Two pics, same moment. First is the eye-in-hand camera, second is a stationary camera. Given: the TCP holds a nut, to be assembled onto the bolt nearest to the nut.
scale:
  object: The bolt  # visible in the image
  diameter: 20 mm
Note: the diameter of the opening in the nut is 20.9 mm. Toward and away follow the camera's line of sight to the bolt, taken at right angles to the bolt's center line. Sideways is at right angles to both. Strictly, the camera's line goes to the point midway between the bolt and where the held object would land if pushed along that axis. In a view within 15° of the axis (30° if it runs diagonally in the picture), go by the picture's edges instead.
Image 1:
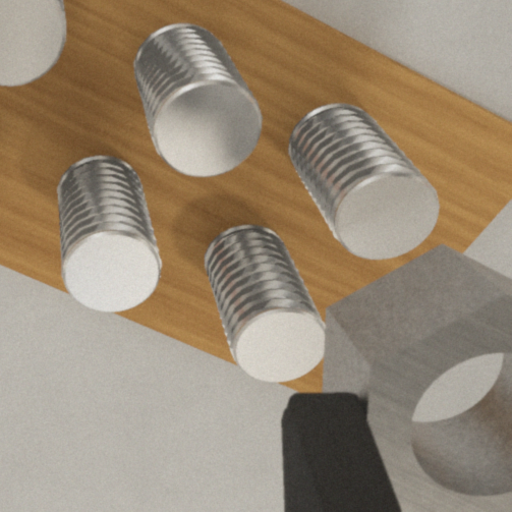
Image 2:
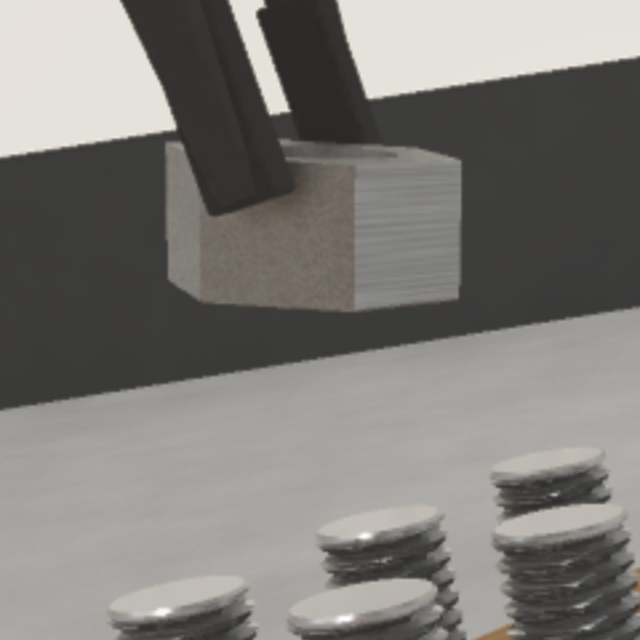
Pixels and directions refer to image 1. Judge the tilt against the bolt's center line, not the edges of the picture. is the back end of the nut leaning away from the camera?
no

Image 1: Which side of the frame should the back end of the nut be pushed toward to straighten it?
Left

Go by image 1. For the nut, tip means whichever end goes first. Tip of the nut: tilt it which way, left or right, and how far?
7° to the right
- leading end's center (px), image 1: [431, 359]
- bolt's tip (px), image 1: [387, 218]
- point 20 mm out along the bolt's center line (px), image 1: [433, 281]
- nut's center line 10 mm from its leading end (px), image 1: [465, 396]
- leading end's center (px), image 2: [312, 290]
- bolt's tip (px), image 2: [361, 597]
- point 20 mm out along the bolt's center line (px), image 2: [330, 441]
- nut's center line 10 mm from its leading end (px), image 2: [312, 209]
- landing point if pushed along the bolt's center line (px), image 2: [369, 584]
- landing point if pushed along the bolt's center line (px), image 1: [346, 223]

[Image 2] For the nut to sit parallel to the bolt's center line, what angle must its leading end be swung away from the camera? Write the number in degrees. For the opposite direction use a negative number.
-4

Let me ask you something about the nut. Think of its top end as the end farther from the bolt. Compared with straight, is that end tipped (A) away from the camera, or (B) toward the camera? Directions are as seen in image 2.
B

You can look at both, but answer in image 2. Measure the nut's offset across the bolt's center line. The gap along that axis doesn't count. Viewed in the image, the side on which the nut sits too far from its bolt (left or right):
Right

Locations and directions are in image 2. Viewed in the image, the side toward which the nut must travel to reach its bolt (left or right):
Left
